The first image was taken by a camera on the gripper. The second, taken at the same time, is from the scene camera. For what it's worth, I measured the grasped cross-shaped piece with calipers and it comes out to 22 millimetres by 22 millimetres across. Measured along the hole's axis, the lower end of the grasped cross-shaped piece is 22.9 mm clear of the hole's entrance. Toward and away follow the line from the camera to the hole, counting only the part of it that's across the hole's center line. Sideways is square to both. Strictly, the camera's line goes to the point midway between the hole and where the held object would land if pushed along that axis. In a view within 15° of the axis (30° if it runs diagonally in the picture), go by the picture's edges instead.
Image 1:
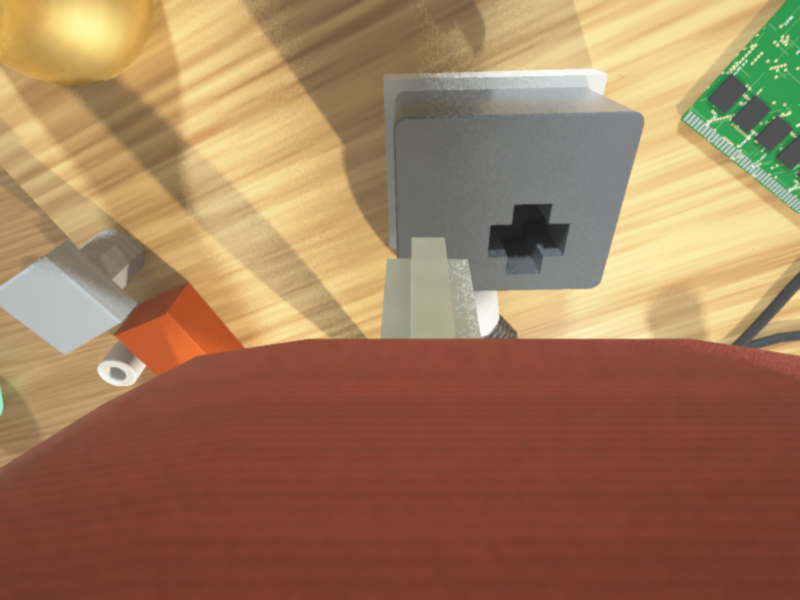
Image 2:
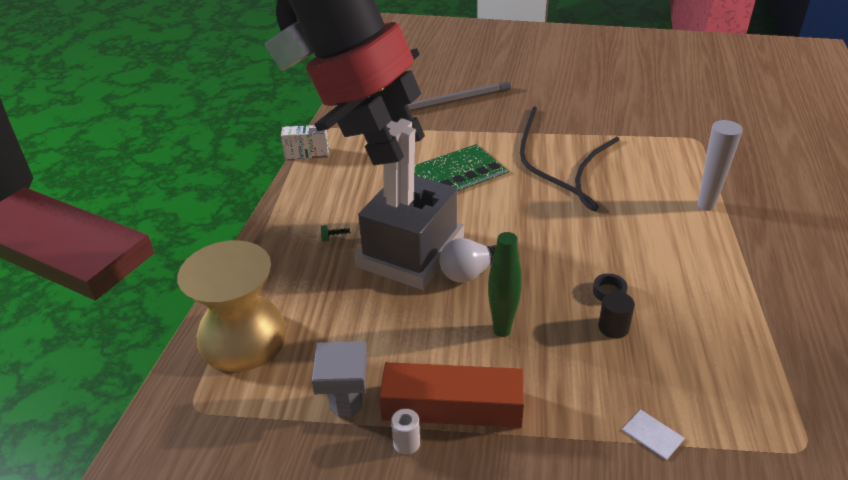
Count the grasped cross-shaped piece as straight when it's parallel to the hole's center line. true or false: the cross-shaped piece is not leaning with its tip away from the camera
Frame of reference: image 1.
true
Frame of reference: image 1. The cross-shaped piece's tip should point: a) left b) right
a
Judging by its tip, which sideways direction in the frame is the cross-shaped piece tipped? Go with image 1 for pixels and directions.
Right
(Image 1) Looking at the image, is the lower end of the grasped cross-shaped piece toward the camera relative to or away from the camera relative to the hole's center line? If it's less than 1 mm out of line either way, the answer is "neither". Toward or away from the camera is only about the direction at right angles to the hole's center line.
Toward
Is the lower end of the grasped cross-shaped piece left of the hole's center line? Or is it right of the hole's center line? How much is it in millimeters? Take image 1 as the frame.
31 mm left
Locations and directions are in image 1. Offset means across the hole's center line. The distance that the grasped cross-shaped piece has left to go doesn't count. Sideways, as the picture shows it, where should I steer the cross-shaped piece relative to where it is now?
Further right
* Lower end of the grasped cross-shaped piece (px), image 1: (426,271)
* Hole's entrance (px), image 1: (527,240)
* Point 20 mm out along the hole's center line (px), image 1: (544,272)
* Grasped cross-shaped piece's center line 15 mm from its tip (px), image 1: (428,306)
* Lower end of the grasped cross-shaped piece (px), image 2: (398,197)
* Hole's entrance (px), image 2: (422,199)
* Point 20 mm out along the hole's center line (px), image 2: (422,179)
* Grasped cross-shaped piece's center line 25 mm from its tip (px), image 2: (398,172)
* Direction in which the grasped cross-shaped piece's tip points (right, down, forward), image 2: [-0.03, 0.73, 0.68]
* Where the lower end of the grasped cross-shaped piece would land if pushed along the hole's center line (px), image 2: (400,220)
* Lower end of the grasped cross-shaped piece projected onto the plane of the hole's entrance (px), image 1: (423,235)
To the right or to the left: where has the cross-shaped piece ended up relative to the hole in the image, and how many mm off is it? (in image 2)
To the left, 19 mm
